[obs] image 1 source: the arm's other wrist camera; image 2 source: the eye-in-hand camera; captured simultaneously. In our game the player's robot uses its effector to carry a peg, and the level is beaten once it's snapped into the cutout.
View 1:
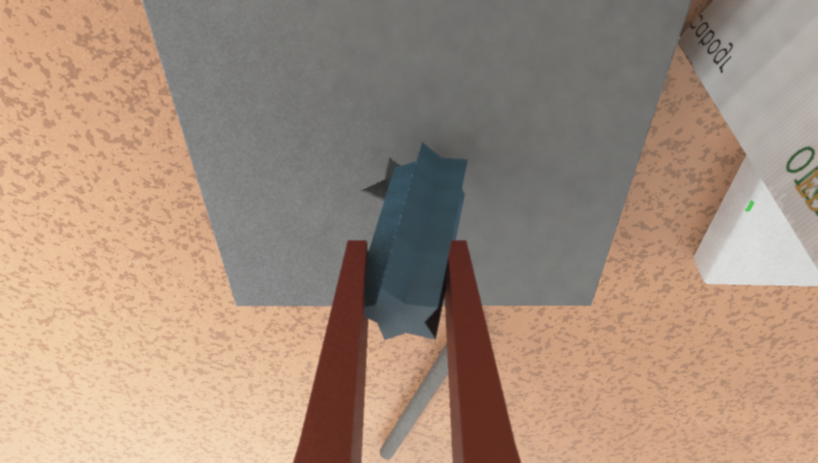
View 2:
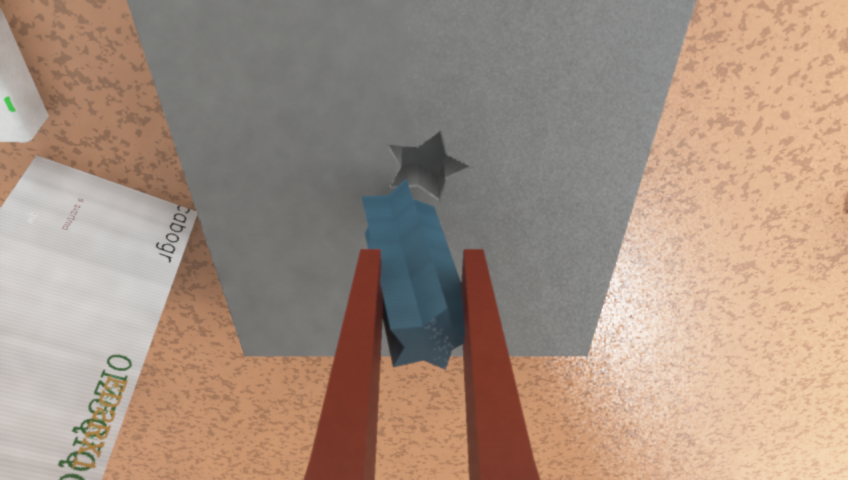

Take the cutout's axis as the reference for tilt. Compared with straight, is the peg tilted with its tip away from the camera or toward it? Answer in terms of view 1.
It's tilted with its tip toward the camera.

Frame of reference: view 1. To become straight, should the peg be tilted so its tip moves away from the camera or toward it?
It should be tilted so its tip moves away from the camera.

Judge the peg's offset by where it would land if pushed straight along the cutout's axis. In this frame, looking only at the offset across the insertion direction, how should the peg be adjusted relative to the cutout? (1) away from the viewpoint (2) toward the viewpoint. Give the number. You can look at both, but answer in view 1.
1

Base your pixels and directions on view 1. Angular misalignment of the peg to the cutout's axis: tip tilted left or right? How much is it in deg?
right, 11 degrees

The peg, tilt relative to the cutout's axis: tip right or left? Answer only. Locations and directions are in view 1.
right
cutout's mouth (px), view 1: (403, 190)
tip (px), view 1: (434, 172)
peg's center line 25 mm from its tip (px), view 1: (403, 296)
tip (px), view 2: (395, 211)
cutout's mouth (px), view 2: (425, 167)
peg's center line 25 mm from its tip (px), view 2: (426, 322)
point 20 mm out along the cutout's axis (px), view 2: (426, 257)
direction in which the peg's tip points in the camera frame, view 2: [-0.20, -0.65, 0.74]
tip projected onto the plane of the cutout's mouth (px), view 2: (395, 198)
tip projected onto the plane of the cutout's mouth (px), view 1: (433, 160)
